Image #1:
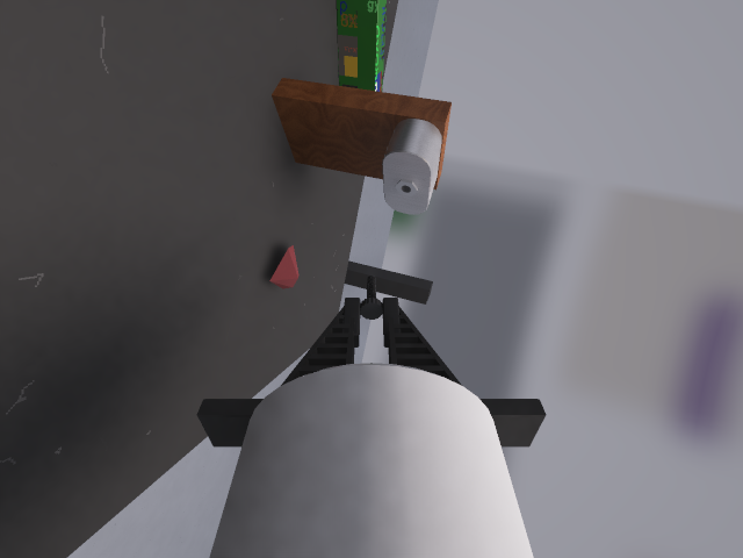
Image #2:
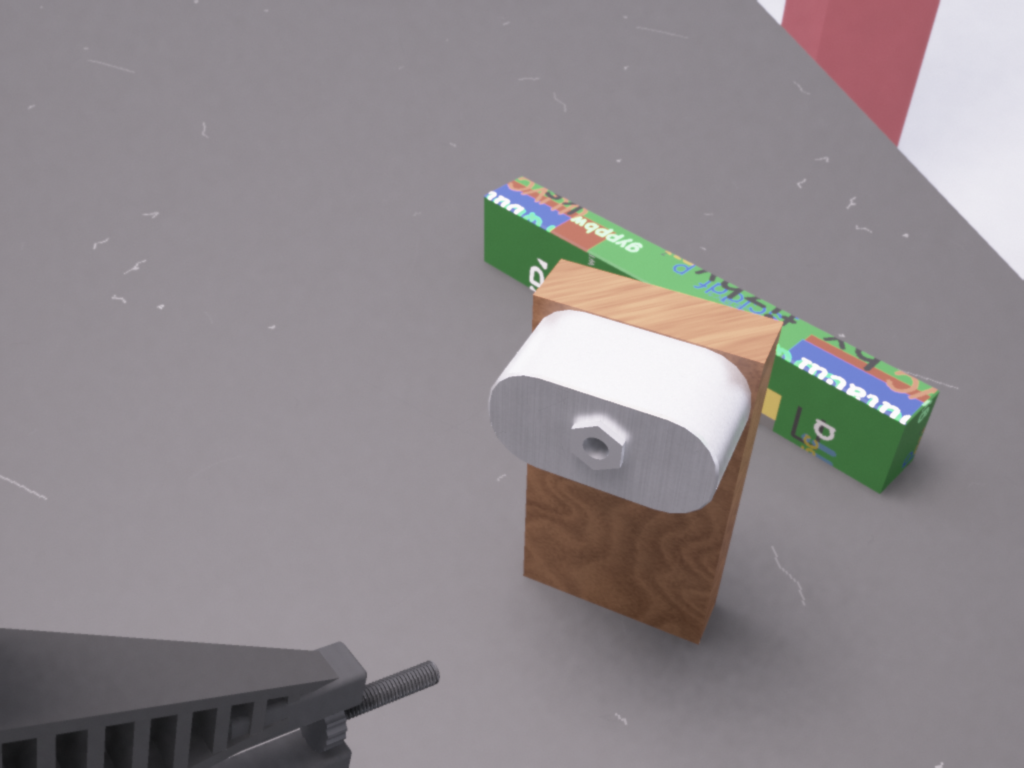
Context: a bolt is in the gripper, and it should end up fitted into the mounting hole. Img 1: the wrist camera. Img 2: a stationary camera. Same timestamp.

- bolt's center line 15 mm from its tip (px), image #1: [371, 300]

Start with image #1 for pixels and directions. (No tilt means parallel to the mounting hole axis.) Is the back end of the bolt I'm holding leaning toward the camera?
Yes.

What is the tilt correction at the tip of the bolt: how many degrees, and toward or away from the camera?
31° toward the camera
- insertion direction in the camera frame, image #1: [0.30, -0.87, 0.40]
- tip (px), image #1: [371, 278]
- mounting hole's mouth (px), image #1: [406, 189]
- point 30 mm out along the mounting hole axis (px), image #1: [390, 235]
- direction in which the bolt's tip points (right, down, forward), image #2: [0.76, -0.14, 0.63]
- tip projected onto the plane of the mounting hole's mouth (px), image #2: [574, 444]

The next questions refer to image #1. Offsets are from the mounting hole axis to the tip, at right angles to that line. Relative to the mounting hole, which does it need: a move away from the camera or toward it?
away

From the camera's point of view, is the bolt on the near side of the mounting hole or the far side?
The near side.

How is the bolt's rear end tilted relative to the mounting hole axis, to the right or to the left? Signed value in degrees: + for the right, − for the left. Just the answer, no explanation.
+12

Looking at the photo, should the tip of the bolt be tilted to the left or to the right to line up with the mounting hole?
To the right.
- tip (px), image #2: [433, 672]
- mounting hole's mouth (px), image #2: [595, 448]
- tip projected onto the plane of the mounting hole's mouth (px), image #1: [404, 183]
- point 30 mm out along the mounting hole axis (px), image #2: [530, 557]
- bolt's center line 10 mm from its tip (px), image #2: [379, 693]

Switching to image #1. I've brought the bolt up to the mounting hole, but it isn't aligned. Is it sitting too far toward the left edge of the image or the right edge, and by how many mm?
The left edge, 2 mm

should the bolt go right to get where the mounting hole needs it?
yes
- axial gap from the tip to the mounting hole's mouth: 57 mm
